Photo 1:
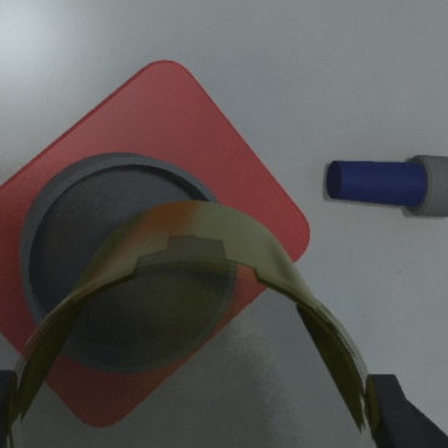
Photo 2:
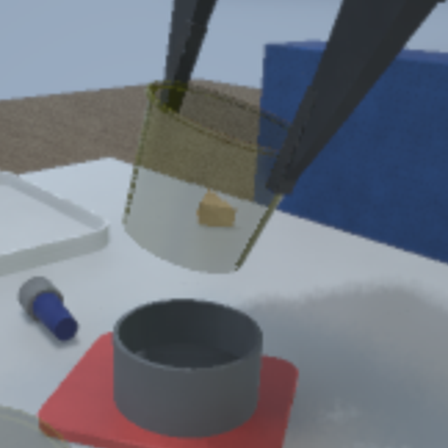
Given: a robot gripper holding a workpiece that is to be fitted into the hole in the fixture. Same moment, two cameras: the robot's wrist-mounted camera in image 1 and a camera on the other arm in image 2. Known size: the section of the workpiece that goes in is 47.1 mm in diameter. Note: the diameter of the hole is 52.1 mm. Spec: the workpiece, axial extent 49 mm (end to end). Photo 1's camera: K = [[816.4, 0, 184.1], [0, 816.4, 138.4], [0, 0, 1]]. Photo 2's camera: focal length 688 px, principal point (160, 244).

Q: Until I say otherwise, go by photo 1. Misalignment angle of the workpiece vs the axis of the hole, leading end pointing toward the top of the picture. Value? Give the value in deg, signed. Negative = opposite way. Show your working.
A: Leading end at (191, 303)
30 mm back along its center line: (191, 375)
If it were straight, that would be at (228, 340)
The difference has a component of 34.8 px toward the bottom of the picture
At about 5.46 px/mm, that's 34.8 / 5.46 = 6.4 mm
Its rear end leans asin(6.4 / 30) = 12° that way, so its leading end points toward the top of the picture
=> 12
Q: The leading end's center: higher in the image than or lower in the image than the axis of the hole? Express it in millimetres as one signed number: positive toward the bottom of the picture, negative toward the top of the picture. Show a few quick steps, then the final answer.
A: Leading end at (191, 303), hole at (132, 265)
Gap along the axis ≈ 34.1 mm
Pushed straight in, it lands at (161, 273)
Its miss has a component of 9.1 px toward the bottom of the picture
Scale that way ≈ 3.87 px/mm
Offset = 9.1 / 3.87 = 2.4 mm
=> 2.4
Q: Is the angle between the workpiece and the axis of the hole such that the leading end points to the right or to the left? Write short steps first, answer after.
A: Leading end at (191, 303)
30 mm back along its center line: (191, 375)
If it were straight, that would be at (228, 340)
The difference has a component of 35.8 px to the left
At about 5.35 px/mm, that's 35.8 / 5.35 = 6.7 mm
Its rear end leans asin(6.7 / 30) = 13° that way, so its leading end points to the right
=> right
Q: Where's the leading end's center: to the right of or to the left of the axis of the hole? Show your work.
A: Leading end at (191, 303), hole at (132, 265)
Gap along the axis ≈ 34.1 mm
Pushed straight in, it lands at (161, 273)
Its miss has a component of 29.8 px to the right
Scale that way ≈ 3.84 px/mm
Offset = 29.8 / 3.84 = 7.8 mm
=> right
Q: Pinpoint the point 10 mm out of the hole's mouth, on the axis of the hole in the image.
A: (138, 273)
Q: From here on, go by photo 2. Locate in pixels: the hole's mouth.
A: (187, 331)
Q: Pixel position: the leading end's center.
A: (183, 238)
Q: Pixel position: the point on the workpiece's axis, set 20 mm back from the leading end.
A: (202, 190)
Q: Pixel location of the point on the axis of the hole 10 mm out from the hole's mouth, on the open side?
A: (188, 307)
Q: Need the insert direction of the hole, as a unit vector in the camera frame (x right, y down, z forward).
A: [-0.02, 0.93, 0.36]
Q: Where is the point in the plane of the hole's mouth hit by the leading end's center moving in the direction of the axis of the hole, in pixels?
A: (181, 321)
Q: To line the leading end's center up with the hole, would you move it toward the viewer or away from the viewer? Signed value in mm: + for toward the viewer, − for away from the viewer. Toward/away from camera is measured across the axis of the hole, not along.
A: 7.7
